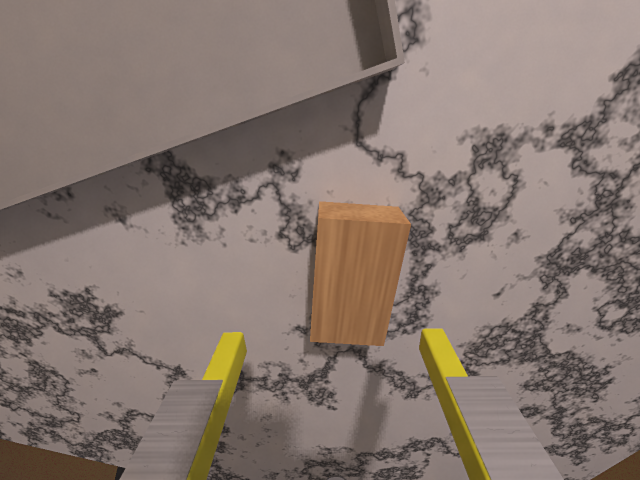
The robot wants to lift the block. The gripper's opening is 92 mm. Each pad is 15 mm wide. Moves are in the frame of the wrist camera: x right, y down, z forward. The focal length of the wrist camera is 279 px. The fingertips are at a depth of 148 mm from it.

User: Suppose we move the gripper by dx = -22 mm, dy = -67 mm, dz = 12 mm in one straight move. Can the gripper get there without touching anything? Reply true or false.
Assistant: false

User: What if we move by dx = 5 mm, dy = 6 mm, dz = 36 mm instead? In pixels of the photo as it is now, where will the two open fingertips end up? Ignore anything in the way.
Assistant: (268, 331) and (408, 328)

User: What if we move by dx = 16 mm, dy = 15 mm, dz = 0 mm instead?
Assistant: (276, 370) and (450, 368)

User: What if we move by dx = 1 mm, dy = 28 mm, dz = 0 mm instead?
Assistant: (248, 394) and (421, 392)

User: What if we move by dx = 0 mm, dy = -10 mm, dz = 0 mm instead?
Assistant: (245, 322) and (419, 318)

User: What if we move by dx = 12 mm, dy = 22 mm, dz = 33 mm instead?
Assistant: (277, 356) and (419, 354)

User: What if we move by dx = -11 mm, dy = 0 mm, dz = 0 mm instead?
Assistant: (225, 341) and (399, 338)

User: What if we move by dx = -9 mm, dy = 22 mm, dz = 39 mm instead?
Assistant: (247, 354) and (384, 351)
